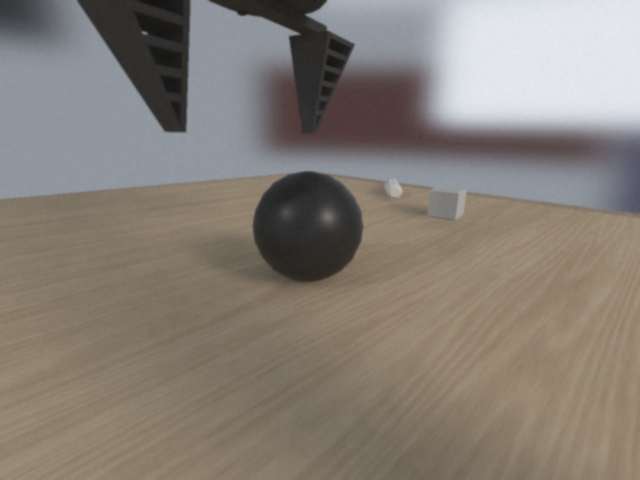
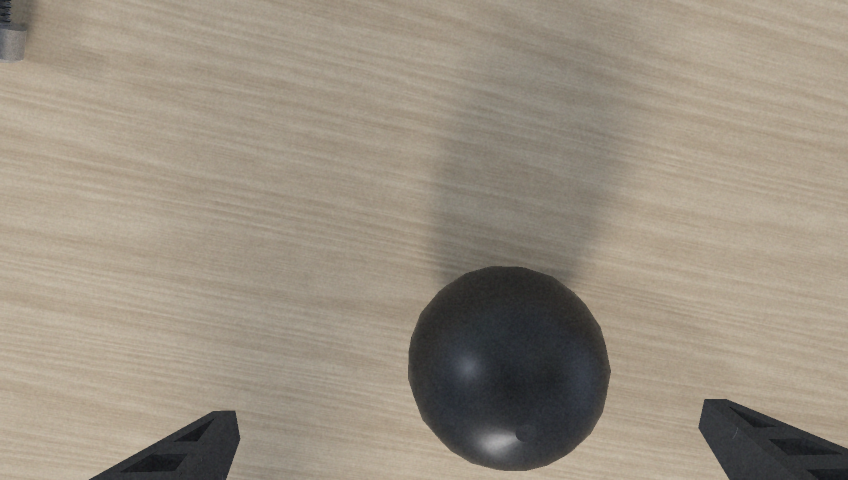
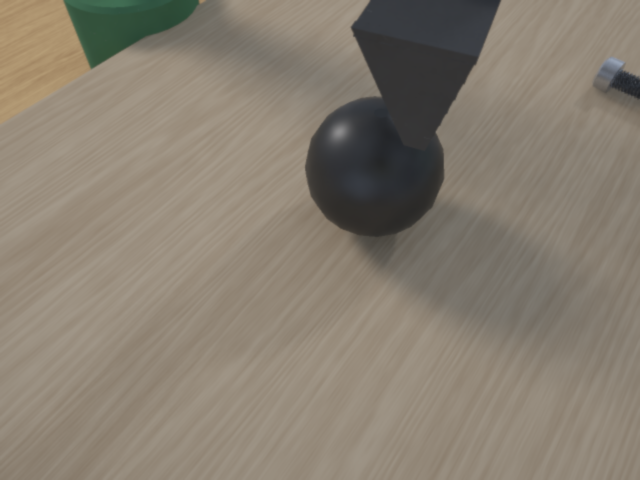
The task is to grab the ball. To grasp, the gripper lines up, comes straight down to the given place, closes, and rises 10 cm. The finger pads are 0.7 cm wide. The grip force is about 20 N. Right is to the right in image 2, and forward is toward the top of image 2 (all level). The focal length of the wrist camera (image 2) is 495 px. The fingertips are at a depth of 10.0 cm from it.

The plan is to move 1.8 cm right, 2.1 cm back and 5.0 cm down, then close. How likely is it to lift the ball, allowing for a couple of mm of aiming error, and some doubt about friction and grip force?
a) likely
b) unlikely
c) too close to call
a

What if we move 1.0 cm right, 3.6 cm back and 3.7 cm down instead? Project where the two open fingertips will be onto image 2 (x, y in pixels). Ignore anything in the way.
(327, 435) and (642, 427)

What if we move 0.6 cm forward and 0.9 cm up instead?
(214, 435) and (732, 422)

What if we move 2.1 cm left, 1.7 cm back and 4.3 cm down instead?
(223, 370) and (541, 363)

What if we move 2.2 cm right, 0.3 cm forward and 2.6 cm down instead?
(361, 342) and (734, 333)

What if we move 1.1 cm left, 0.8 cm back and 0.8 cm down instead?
(204, 430) and (625, 420)
